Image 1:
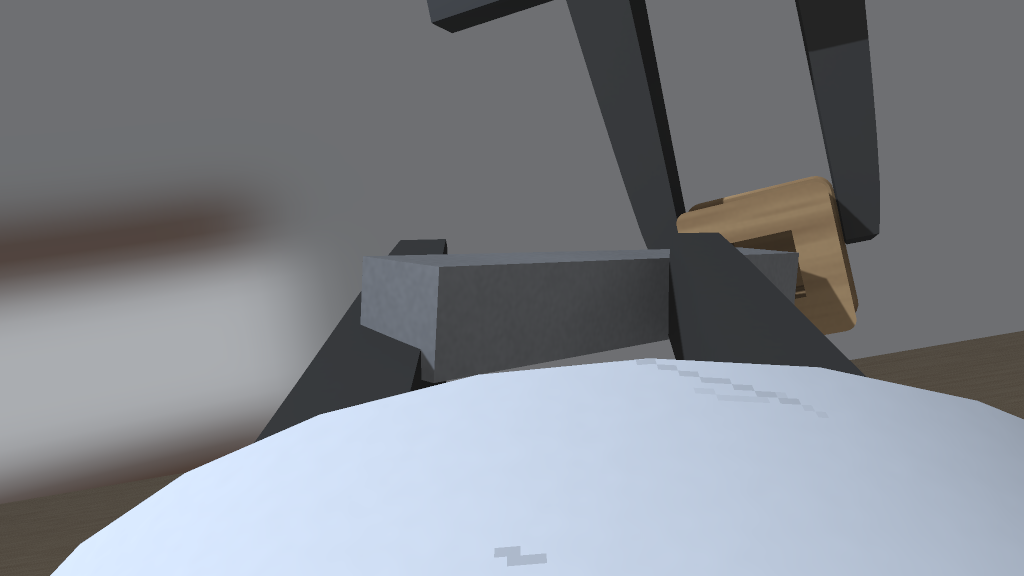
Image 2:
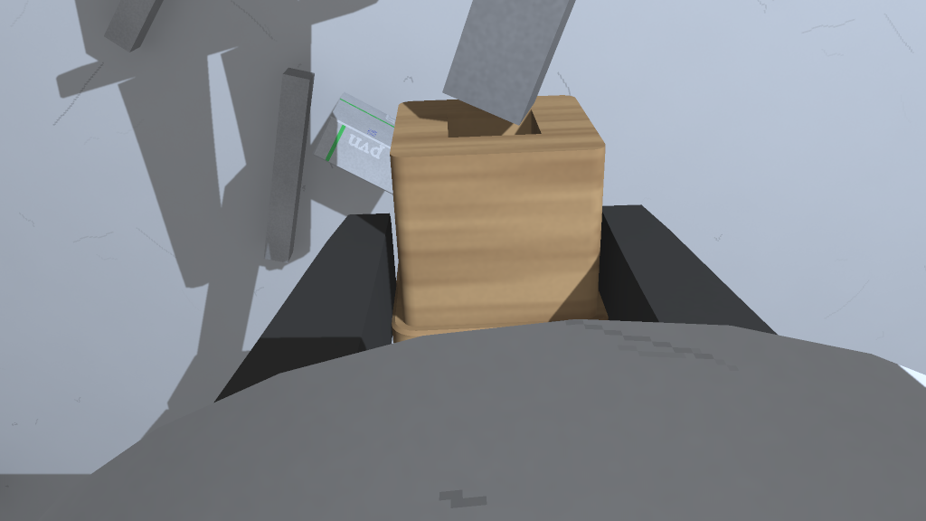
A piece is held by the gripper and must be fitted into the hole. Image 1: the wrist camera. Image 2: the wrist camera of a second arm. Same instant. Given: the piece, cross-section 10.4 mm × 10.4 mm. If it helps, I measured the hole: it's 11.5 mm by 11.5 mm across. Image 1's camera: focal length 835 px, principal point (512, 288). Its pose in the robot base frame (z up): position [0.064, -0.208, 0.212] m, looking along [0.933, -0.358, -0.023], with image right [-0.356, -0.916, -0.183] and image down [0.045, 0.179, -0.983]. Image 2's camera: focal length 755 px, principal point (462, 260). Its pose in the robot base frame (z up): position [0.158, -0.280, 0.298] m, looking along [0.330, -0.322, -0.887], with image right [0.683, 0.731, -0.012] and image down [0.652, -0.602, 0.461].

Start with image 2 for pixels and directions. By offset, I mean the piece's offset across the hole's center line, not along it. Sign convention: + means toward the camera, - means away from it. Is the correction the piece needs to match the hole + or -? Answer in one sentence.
The correction is +.

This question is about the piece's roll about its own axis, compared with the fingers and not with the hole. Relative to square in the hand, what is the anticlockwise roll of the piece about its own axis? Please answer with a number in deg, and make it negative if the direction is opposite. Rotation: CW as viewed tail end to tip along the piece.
-6

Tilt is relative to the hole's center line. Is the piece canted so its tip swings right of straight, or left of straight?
Left

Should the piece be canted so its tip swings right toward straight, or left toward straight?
Right

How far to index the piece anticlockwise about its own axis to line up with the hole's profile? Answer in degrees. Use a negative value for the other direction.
17

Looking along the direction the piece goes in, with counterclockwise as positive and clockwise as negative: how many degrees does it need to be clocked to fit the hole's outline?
17°

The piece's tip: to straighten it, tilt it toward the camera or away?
Toward, by 6°.

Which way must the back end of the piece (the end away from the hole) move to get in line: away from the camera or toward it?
Away from the camera
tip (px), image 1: (765, 281)
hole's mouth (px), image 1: (763, 270)
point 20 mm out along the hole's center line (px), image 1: (757, 281)
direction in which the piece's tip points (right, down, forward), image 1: [0.65, -0.05, 0.76]
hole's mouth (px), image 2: (491, 122)
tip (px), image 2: (490, 97)
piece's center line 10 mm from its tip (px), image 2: (517, 23)
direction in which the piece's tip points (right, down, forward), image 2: [-0.32, 0.79, 0.52]
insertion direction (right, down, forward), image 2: [0.03, 0.89, 0.44]
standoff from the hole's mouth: 2.8 mm
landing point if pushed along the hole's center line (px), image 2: (490, 119)
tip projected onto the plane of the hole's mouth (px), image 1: (766, 279)

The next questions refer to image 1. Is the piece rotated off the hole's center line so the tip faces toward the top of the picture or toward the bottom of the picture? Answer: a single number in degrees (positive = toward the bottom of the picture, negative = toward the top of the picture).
2

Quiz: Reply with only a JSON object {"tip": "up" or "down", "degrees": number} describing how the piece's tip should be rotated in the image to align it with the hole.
{"tip": "up", "degrees": 2}
